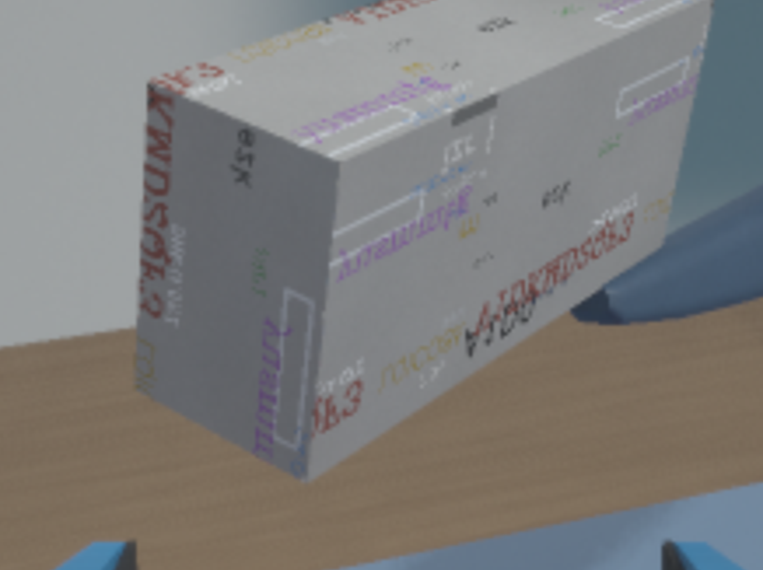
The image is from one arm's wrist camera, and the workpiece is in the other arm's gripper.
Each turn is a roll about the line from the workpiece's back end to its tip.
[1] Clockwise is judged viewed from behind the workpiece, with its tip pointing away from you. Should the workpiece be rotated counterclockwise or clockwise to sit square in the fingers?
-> Clockwise

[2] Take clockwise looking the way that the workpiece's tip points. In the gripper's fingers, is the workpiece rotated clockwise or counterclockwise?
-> Counterclockwise

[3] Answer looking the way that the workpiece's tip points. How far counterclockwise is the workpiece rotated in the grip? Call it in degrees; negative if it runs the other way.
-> +21
